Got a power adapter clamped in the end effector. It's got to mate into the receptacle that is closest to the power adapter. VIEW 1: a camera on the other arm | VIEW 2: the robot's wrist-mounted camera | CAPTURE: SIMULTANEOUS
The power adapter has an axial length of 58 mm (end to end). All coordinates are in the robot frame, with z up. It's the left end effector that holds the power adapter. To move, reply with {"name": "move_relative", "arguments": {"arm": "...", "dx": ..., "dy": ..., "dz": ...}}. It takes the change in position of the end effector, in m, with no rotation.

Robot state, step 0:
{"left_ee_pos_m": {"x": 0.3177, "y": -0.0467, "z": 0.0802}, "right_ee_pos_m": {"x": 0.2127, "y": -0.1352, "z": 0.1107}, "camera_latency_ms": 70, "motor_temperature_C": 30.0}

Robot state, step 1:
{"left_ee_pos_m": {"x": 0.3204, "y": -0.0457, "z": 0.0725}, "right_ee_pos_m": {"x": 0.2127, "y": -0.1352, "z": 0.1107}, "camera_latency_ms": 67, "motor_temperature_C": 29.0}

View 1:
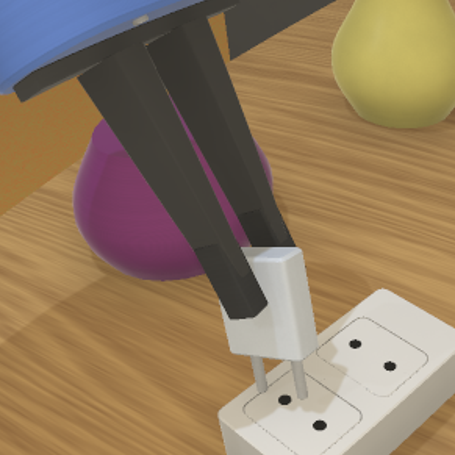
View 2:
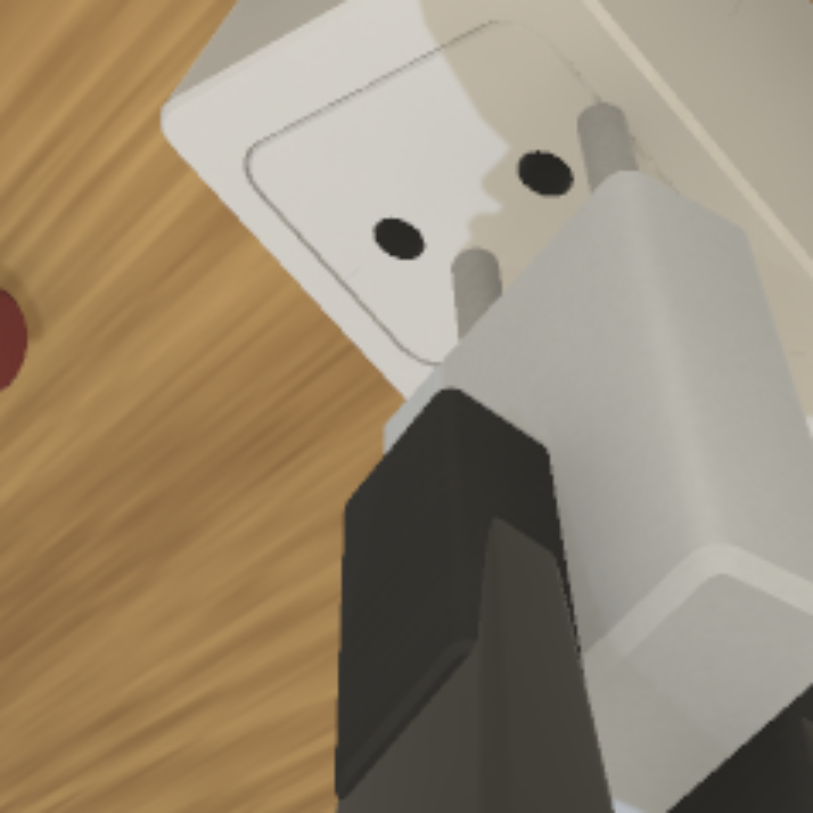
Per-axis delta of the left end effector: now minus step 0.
{"x": 0.0027, "y": 0.0010, "z": -0.0077}
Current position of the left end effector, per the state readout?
{"x": 0.3204, "y": -0.0457, "z": 0.0725}
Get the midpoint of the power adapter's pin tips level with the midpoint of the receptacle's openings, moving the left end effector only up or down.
{"name": "move_relative", "arguments": {"arm": "left", "dx": 0.0000, "dy": 0.0000, "dz": -0.0034}}
